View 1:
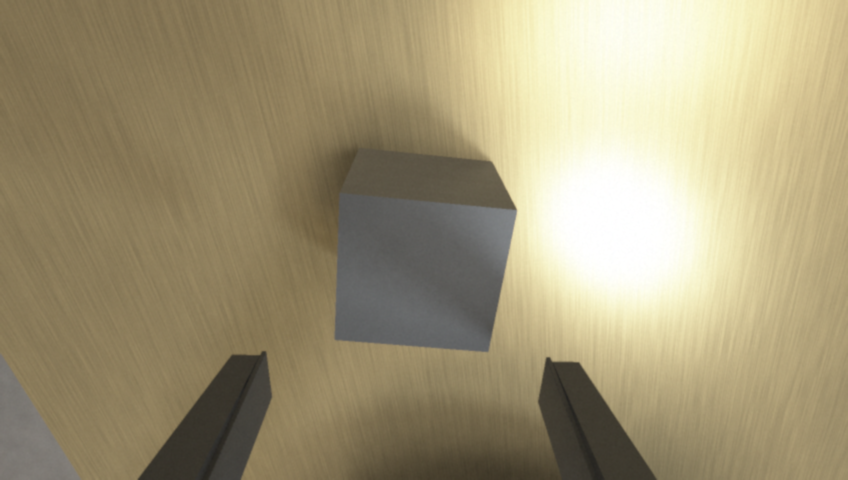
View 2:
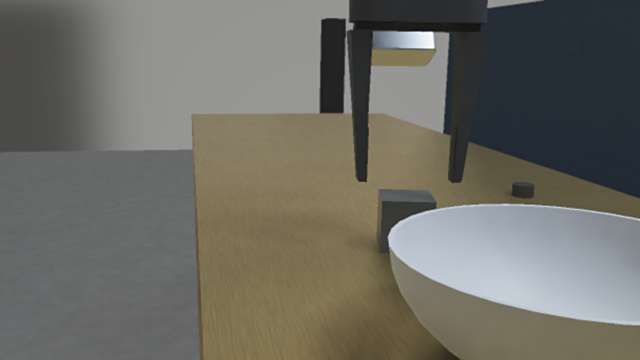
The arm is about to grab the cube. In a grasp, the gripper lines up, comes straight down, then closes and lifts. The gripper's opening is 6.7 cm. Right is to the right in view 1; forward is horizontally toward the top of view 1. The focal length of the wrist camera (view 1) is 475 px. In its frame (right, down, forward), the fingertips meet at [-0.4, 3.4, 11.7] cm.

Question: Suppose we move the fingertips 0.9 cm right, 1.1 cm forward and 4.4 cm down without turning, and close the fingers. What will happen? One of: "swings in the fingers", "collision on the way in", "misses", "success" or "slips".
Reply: success

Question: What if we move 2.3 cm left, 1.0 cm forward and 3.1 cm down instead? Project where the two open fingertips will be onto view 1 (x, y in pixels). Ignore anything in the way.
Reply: [217, 277] and [443, 283]

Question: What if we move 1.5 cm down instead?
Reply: [284, 337] and [528, 342]
